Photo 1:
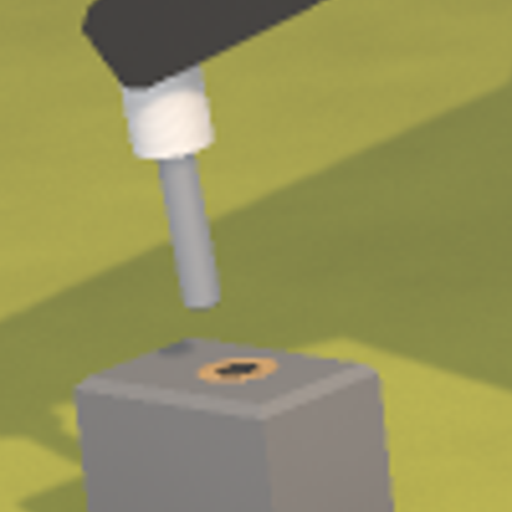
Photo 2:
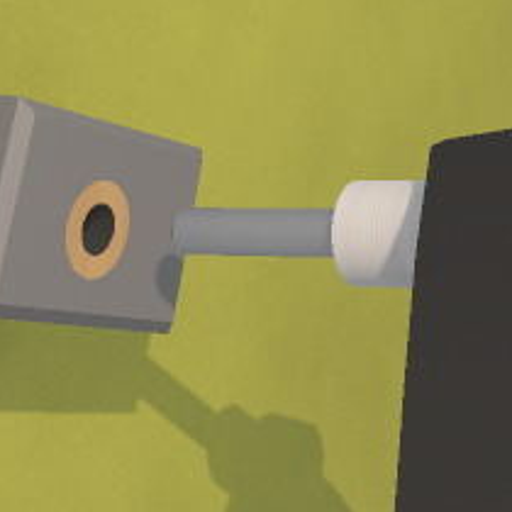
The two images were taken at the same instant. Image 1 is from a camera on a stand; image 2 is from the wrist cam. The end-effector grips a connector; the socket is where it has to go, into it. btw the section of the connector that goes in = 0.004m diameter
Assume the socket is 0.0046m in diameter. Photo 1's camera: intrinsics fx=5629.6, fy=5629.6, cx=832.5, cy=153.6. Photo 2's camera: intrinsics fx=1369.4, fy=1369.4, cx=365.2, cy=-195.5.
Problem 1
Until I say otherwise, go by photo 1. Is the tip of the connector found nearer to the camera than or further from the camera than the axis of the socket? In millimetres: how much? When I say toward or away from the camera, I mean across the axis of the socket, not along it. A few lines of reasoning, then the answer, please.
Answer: Photo 1: tip at [203, 305], socket at [237, 369]
Photo 2: tip at [181, 231], socket at [98, 229]
Let g be the gap along the axis, d the offset away from photo 1's camera, and s the offset to the right in photo 1
s ≈ -2.8 mm
In photo 1 it looks 7.1 mm out along the axis: 0.96 g + 0.27 d = 7.1
In photo 2 it looks -0.8 mm across the axis (down is positive): 0.72 d + 0.69 s = -0.8
Solving: g = 7.0 mm, d = 1.6 mm
=> 1.6 mm further
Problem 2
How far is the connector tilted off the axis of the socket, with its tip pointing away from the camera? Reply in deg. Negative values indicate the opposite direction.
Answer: 4
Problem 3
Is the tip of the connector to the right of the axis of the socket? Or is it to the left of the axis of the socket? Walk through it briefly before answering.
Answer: Tip at [203, 305], socket at [237, 369]
Gap along the axis ≈ 6.9 mm
Pushed straight in, it lands at [210, 369]
Its miss has a component of 26.5 px to the left
Scale that way ≈ 9.58 px/mm
Offset = 26.5 / 9.58 = 2.8 mm
=> Left
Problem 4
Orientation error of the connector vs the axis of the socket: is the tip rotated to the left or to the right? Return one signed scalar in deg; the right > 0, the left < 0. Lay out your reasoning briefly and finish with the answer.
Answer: Tip at [203, 305]
20 mm back along its center line: [170, 126]
If it were straight, that would be at [182, 121]
The difference has a component of 13.1 px to the left
At about 9.7 px/mm, that's 13.1 / 9.7 = 1.4 mm
Its rear end leans asin(1.4 / 20) = 4° that way, so its tip points to the right
=> 4
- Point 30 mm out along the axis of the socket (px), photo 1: [206, 92]
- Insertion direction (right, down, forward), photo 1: [0.08, 0.97, 0.25]
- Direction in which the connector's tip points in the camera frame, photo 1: [0.14, 0.94, 0.32]
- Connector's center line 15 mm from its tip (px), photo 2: [325, 232]
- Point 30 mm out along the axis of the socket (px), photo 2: [390, 270]
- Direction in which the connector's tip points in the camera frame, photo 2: [-0.88, 0.13, 0.46]
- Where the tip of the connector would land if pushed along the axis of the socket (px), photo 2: [120, 222]
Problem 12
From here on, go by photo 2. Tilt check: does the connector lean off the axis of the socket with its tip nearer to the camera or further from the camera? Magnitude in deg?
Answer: 0°
